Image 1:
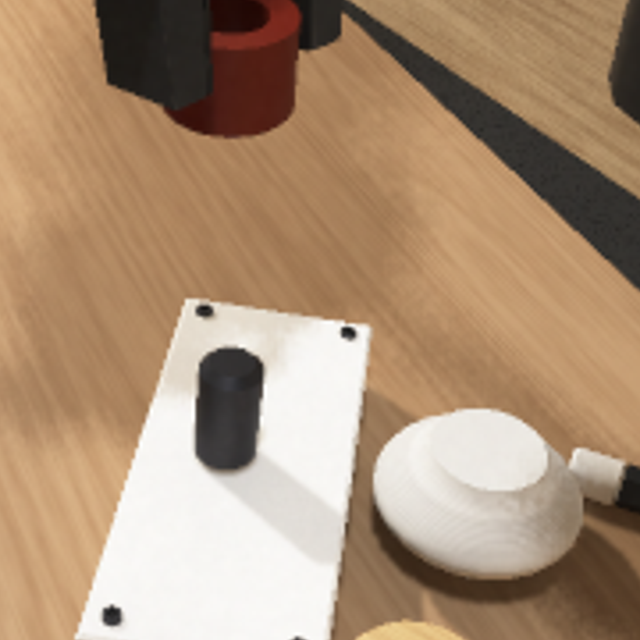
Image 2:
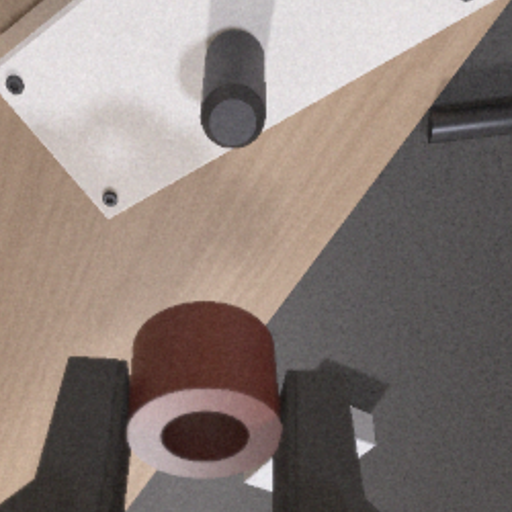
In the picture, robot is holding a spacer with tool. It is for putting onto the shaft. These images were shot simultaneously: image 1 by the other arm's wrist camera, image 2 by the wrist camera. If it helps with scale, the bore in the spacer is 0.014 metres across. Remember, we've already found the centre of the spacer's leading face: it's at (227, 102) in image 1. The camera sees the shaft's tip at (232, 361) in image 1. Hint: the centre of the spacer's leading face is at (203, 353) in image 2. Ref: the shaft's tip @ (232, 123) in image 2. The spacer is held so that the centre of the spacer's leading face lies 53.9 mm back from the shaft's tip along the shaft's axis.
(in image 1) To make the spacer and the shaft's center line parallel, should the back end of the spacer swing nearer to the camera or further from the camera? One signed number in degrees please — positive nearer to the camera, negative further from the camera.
-2
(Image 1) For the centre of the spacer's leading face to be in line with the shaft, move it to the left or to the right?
Right
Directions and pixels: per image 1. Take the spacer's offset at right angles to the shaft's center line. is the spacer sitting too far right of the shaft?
no
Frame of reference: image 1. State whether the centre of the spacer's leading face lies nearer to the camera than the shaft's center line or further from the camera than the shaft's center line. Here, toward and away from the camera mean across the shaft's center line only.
Further
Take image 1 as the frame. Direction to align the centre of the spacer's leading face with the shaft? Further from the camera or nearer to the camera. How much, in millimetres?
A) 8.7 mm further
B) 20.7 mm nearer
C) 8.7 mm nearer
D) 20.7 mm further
C
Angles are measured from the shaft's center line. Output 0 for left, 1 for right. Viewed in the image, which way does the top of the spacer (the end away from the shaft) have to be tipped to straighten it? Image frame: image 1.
1
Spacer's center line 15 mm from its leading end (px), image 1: (230, 27)
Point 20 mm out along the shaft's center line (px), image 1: (239, 282)
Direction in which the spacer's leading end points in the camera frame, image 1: [-0.05, 0.77, 0.64]
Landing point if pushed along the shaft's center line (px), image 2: (214, 165)
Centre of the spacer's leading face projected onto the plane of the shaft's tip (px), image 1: (210, 332)
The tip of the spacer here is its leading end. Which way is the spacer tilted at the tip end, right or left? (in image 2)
Left
